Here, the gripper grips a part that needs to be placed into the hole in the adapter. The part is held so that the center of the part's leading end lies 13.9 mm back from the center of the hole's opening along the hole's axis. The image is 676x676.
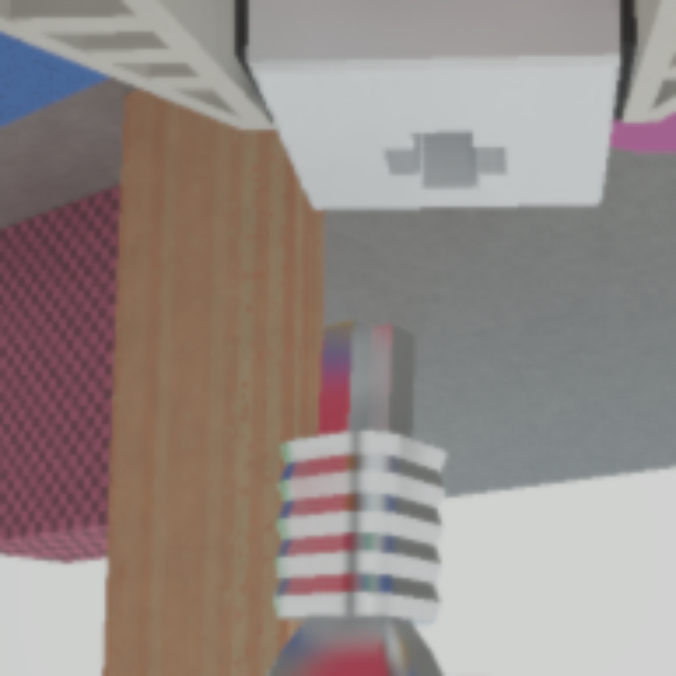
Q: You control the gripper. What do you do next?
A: Turn the part 31 deg clockwise, as seen from its rear end. Move the part 0.0100 m right and 0.0250 m towards the camera. Then push it straight in.
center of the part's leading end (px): (368, 336)
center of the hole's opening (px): (446, 162)
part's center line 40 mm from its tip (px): (357, 619)
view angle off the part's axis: 71 deg
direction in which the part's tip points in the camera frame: [0.02, -0.99, 0.15]
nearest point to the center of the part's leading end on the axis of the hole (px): (446, 272)
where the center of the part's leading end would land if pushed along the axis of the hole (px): (369, 241)
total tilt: 2 deg
